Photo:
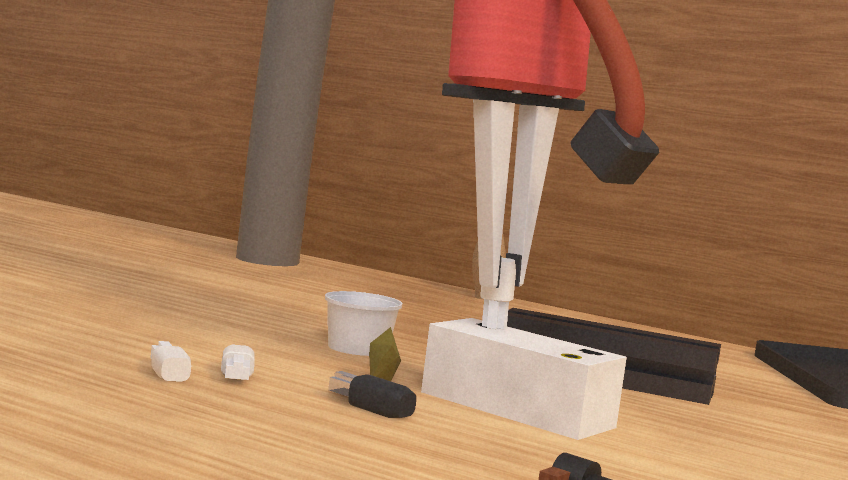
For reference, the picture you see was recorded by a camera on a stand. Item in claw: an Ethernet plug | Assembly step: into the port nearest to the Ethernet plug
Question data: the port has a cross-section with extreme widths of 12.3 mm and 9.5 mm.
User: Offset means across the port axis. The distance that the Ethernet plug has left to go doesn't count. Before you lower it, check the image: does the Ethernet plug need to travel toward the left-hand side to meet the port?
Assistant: Yes

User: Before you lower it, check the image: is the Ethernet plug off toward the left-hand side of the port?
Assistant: No

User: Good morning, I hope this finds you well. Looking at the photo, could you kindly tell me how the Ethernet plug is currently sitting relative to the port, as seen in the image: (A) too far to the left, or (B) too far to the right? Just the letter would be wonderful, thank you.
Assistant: B
